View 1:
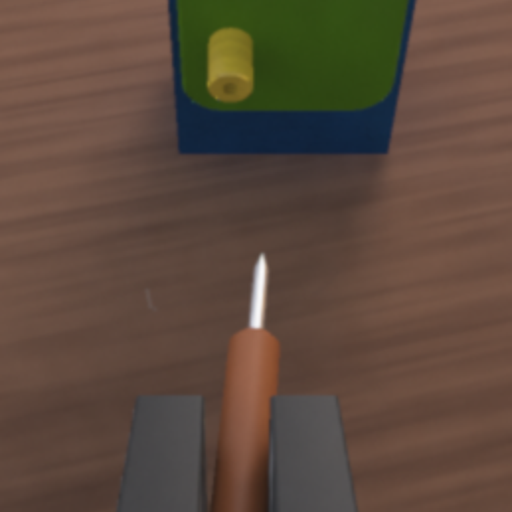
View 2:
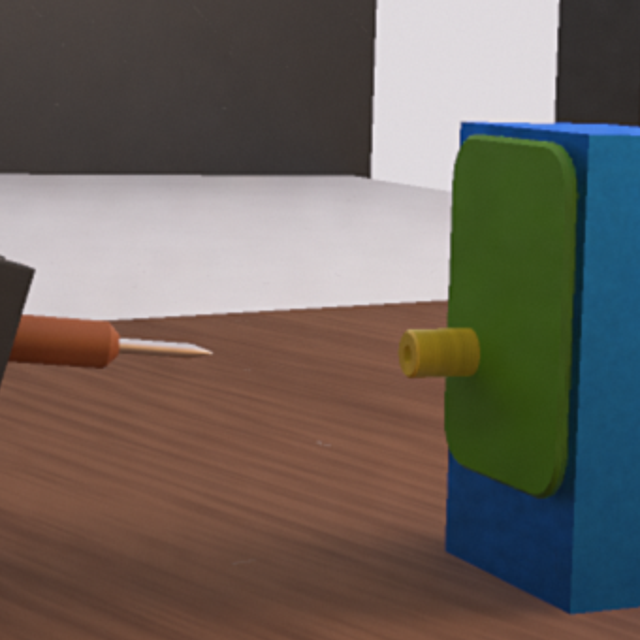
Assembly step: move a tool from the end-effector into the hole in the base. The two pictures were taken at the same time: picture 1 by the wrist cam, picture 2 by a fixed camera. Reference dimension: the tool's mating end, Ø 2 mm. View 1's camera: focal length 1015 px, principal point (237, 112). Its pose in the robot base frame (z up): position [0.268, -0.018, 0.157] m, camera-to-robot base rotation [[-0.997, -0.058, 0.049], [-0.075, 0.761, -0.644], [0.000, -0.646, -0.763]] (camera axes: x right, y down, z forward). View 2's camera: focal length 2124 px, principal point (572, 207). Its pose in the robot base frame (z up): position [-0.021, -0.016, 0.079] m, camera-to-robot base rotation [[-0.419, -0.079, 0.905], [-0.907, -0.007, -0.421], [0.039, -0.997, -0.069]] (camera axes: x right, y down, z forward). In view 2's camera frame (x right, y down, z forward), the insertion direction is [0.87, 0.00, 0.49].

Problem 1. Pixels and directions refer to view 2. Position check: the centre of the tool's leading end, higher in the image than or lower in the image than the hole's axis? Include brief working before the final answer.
Tip at (211, 353), hole at (407, 354)
Gap along the axis ≈ 32.7 mm
Pushed straight in, it lands at (421, 345)
Its miss has a component of 7.9 px up in the image
Scale that way ≈ 6.69 px/mm
Offset = 7.9 / 6.69 = 1.2 mm
Answer: higher
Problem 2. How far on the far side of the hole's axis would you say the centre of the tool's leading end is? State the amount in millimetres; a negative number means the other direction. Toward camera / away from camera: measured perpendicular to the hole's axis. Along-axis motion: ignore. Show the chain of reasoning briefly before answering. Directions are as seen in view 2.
View 2: tip at (211, 353), hole at (407, 354)
View 1: tip at (262, 253), hole at (230, 89)
Let g be the gap along the axis, d the offset away from view 2's camera, and s the offset downward in view 2
s ≈ -1.2 mm
In view 2 it looks 27.6 mm out along the axis: 0.91 g + 0.42 d = 27.6
In view 1 it looks 4.7 mm across the axis (right is positive): -0.99 d + 0.16 s = 4.7
Solving: g = 32.6 mm, d = -4.9 mm
Answer: -4.9
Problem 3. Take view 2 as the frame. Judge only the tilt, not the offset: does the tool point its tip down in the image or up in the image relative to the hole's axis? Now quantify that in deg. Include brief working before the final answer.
Tip at (211, 353)
20 mm back along its center line: (69, 342)
If it were straight, that would be at (71, 357)
The difference has a component of 15.8 px up in the image
At about 7.31 px/mm, that's 15.8 / 7.31 = 2.2 mm
Its back end leans asin(2.2 / 20) = 6° that way, so its tip points down in the image
Answer: 6 degrees down
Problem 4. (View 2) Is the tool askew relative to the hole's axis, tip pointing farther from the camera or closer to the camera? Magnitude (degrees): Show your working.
If it were straight, the tool would be seen about 70° from end-on
It's seen about 75° from end-on
Its back end leans 75 - 70 = 5° farther from the camera, so its tip points closer to the camera
Answer: 5 degrees closer
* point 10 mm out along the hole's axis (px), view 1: (230, 136)
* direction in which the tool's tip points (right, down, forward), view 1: [0.09, -0.69, 0.71]
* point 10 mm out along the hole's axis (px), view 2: (346, 356)
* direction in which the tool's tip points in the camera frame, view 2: [0.91, 0.10, 0.41]
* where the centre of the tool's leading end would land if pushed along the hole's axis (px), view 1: (259, 81)
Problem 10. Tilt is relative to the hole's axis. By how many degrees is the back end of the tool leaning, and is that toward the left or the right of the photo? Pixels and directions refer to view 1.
5°, toward the left.
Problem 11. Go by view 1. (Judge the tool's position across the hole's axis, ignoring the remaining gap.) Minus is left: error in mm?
4.7 mm
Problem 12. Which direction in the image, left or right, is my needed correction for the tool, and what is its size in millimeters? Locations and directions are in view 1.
Left, 4.7 mm
